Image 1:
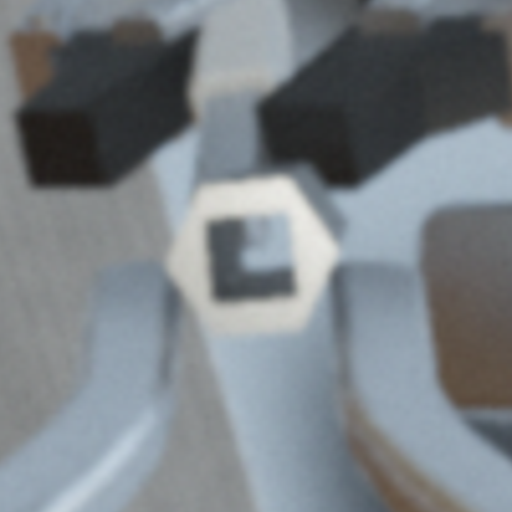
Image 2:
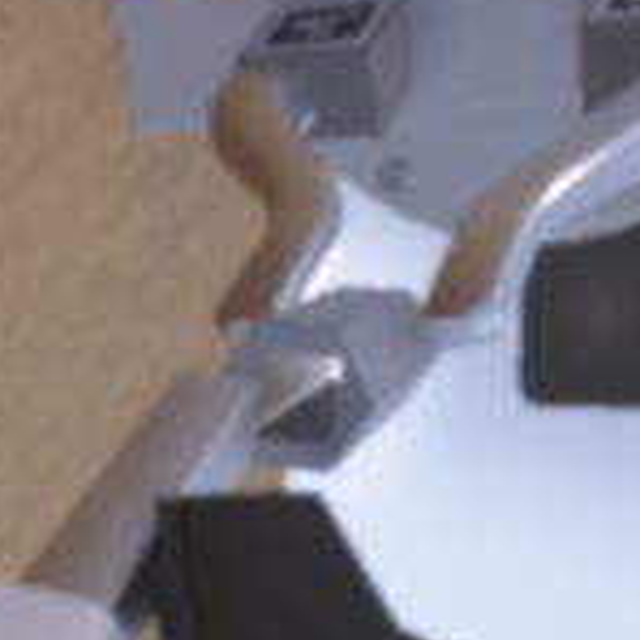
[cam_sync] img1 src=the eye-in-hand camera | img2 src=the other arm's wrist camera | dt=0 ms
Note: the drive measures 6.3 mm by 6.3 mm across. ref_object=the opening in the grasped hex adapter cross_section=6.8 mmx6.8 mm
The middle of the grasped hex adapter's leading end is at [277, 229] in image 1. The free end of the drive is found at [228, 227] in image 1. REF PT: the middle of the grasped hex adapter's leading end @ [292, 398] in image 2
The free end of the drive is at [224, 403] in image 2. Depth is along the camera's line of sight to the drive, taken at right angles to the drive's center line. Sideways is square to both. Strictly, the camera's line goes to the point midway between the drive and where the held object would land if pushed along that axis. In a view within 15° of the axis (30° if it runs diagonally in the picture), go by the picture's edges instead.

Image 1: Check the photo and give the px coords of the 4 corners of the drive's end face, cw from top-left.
[195, 206], [250, 196], [260, 248], [206, 257]
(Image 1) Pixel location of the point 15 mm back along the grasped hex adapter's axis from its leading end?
[265, 243]
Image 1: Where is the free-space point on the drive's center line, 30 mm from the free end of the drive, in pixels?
[215, 371]
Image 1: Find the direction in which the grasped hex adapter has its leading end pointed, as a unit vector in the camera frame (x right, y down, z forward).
[0.08, -0.09, 0.99]
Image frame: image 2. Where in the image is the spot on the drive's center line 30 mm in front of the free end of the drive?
[329, 253]
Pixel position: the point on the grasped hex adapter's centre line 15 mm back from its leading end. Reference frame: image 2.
[336, 369]
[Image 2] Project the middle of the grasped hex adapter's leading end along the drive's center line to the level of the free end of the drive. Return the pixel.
[283, 413]
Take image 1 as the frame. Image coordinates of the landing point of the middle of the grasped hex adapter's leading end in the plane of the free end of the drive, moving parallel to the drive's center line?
[278, 219]
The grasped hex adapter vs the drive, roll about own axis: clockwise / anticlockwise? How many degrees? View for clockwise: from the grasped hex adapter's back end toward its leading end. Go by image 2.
4° clockwise
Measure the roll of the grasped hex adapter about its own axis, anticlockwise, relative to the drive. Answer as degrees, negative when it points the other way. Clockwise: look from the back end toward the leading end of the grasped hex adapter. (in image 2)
-4
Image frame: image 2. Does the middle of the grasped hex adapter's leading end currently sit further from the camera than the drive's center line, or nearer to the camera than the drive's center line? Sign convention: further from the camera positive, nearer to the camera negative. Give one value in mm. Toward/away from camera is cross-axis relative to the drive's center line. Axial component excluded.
-2.1
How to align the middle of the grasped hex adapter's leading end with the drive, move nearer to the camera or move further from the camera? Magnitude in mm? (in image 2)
2.1 mm further
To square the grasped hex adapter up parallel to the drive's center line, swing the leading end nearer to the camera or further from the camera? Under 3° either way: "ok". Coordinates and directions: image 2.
Further
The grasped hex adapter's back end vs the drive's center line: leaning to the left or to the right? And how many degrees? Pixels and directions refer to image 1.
4° left
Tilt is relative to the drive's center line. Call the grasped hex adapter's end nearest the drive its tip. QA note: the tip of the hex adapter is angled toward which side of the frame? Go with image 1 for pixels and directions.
Right
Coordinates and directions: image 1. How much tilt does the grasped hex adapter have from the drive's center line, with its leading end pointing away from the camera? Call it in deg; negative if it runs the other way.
18
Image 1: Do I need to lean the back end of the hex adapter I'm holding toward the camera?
No.
